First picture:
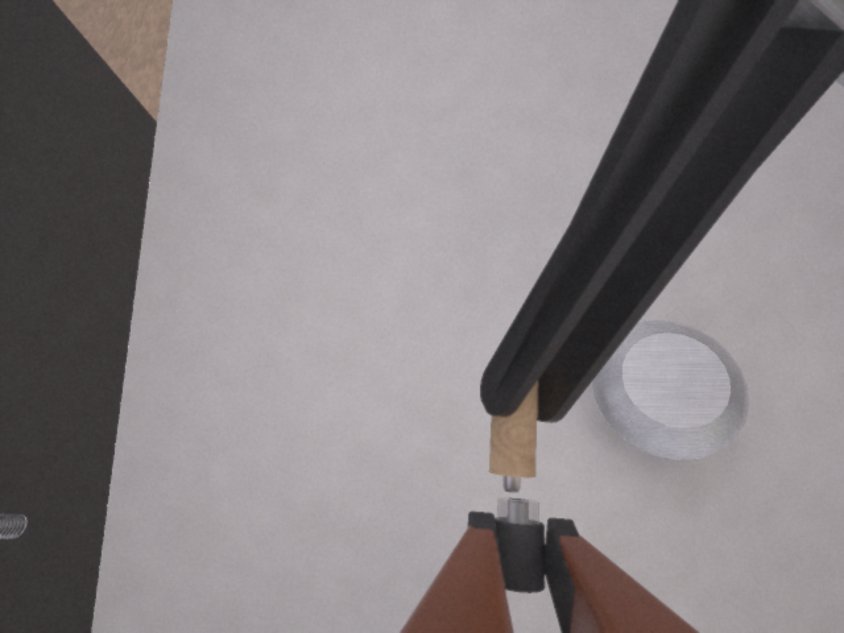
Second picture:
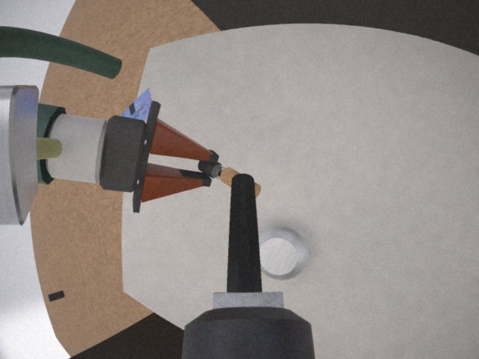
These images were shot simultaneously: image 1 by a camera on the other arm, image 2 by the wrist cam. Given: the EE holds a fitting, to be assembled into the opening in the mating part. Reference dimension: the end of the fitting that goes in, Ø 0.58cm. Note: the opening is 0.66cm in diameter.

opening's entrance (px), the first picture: (518, 499)
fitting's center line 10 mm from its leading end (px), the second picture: (229, 176)
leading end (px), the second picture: (222, 172)
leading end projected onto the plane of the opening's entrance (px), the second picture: (220, 171)

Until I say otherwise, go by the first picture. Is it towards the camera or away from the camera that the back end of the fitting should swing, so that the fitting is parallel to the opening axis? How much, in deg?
away, 5 deg
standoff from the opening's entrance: 0.23 cm
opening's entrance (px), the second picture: (221, 173)

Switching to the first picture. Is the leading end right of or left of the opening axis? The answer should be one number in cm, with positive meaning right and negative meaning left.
-0.21

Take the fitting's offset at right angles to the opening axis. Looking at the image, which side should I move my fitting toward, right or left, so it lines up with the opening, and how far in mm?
Right, 2.1 mm
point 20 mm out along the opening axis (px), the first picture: (518, 434)
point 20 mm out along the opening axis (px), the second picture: (237, 182)
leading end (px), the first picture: (511, 491)
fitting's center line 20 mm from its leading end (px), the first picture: (513, 426)
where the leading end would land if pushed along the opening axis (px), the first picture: (511, 499)
